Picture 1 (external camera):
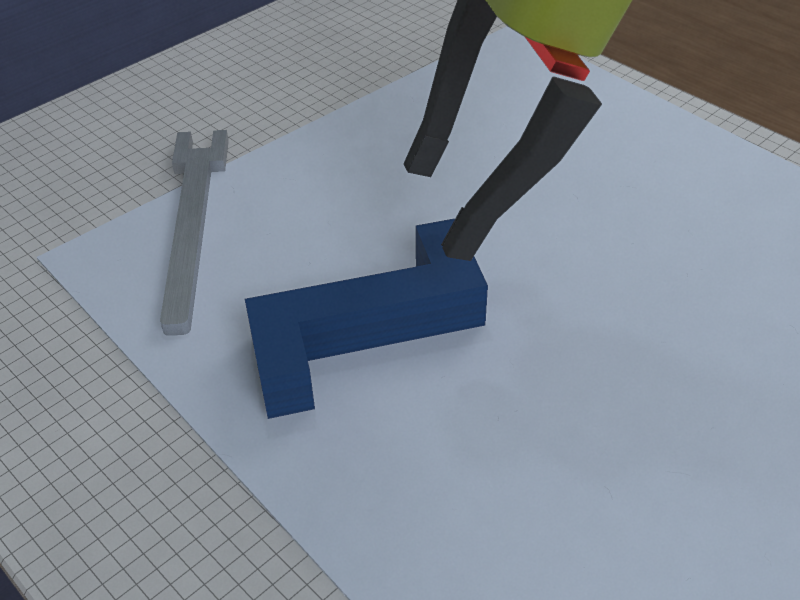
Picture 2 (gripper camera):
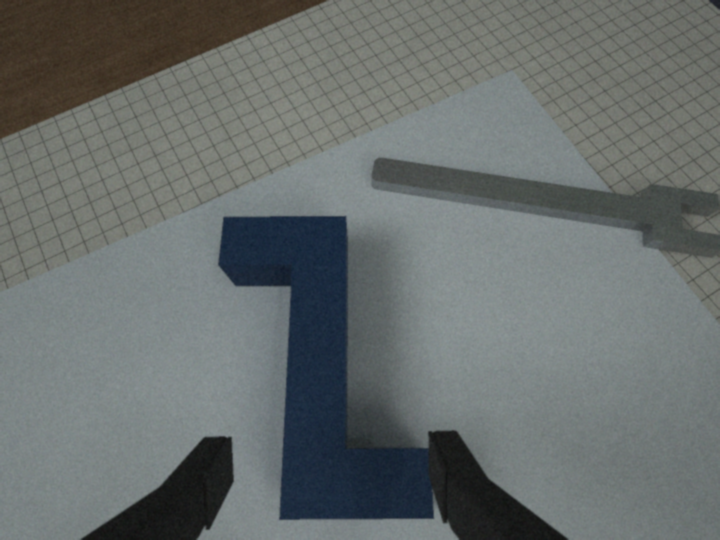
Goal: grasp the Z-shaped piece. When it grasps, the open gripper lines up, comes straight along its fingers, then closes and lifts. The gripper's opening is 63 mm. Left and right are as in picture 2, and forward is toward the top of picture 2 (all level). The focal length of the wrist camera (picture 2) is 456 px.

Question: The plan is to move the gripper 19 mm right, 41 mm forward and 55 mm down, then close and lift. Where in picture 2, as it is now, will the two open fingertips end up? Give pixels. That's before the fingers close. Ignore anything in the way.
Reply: [312, 359] and [447, 356]

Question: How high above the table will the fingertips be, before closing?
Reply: 19 mm

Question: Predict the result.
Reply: A finger hits the Z-shaped piece on the way in.
